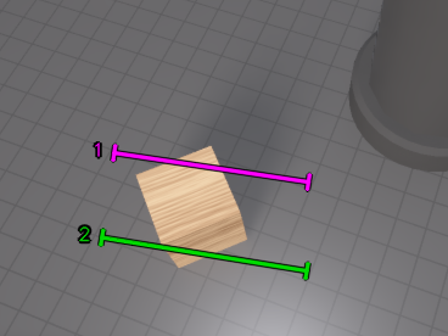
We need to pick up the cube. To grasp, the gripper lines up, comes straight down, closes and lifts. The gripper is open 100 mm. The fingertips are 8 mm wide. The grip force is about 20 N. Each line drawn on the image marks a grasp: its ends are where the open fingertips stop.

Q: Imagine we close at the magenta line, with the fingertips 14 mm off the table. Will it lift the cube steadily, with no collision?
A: No
